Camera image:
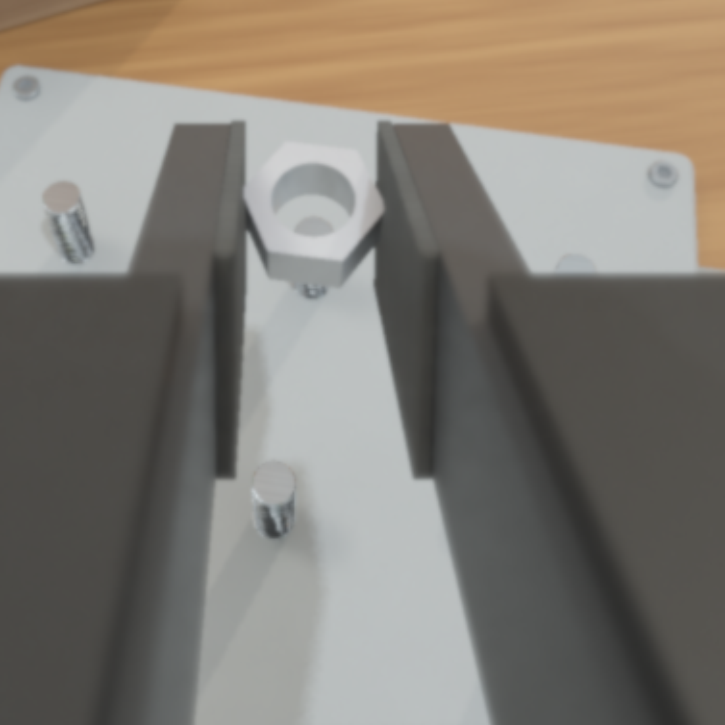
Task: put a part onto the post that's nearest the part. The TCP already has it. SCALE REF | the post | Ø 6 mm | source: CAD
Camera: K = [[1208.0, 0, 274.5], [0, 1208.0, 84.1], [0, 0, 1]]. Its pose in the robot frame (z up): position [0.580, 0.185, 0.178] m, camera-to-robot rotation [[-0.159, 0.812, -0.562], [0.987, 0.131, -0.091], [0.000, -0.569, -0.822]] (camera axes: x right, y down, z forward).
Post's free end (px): x=274, y=482
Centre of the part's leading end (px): x=312, y=230
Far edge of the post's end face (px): x=274, y=460
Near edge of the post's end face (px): x=273, y=505
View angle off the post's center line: 16.5°
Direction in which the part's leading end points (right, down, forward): [0.01, 0.57, 0.82]
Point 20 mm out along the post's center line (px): x=273, y=431
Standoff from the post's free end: 72.4 mm
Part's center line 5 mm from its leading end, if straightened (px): x=313, y=199
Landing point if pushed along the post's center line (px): x=297, y=494
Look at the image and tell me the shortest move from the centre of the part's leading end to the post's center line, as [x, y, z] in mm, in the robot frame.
[-1.0, -3.3, 0.0]
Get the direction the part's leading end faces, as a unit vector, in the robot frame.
[0.00, 0.01, -1.00]
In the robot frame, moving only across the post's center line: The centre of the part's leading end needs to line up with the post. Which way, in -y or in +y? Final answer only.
-y
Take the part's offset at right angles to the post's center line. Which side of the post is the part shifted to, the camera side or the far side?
The camera side, 1.4 mm.
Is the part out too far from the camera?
No
